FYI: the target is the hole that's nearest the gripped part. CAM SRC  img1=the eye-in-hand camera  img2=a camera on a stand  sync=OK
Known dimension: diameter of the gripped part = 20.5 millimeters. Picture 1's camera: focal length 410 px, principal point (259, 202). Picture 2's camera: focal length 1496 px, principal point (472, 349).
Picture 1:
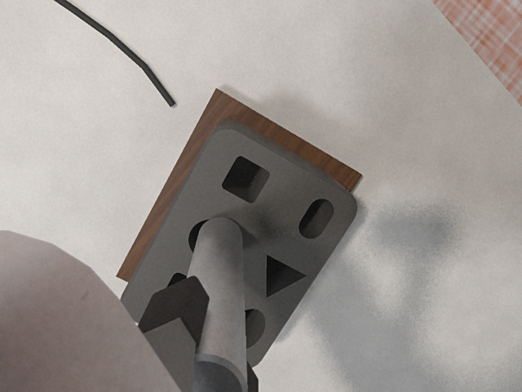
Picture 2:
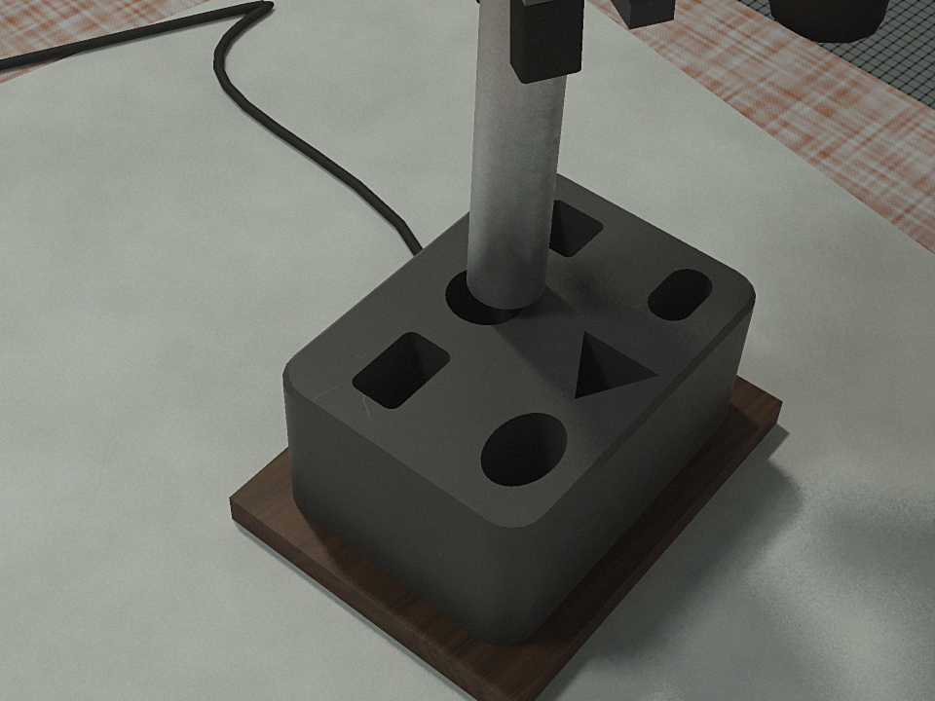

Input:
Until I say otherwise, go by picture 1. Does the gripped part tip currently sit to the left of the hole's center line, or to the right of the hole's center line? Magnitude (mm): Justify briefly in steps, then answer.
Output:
Tip at (220, 237), hole at (210, 240)
Gap along the axis ≈ 2.9 mm
Pushed straight in, it lands at (220, 235)
Its miss has a component of 9.0 px to the right
Scale that way ≈ 2.12 px/mm
Offset = 9.0 / 2.12 = 4.2 mm
=> 4.2 mm right

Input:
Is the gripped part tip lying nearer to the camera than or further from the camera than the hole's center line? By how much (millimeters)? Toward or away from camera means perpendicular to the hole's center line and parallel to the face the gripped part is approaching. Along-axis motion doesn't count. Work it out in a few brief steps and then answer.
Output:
Picture 1: tip at (220, 237), hole at (210, 240)
Picture 2: tip at (505, 283), hole at (485, 295)
Let g be the gap along the axis, d the offset away from picture 1's camera, and s the offset to the right in picture 1
s ≈ 4.3 mm
In picture 1 it looks -2.2 mm out along the axis: 0.35 g + 0.93 d - 0.03 s = -2.2
In picture 2 it looks 3.5 mm out along the axis: 0.69 g - 0.69 d - 0.19 s = 3.5
Solving: g = 2.9 mm, d = -3.3 mm
=> 3.3 mm nearer
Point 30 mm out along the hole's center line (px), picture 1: (206, 266)
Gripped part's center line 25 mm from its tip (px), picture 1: (218, 258)
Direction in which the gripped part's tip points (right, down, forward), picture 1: [-0.05, -0.26, 0.96]
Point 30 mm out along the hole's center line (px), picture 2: (491, 210)
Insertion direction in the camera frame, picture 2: [-0.04, 0.67, 0.74]
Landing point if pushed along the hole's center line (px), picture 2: (505, 291)

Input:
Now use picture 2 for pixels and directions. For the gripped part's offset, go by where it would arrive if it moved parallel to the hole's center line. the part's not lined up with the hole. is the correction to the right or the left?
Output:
to the left

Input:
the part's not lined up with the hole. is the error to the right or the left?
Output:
to the right
